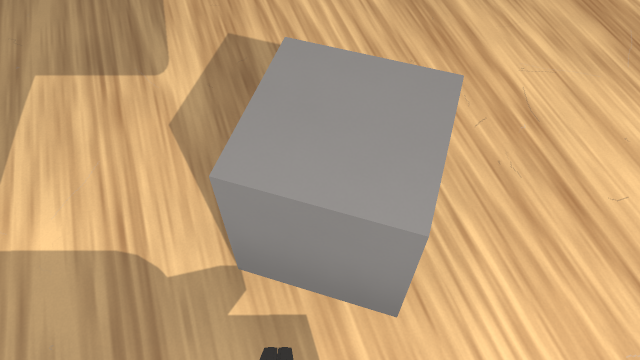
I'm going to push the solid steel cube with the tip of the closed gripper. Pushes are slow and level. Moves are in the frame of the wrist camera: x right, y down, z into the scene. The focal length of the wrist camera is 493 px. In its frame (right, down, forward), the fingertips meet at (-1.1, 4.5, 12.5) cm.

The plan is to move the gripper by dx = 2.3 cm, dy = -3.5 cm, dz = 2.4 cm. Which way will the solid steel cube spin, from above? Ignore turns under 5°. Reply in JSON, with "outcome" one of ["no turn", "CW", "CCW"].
{"outcome": "CCW"}
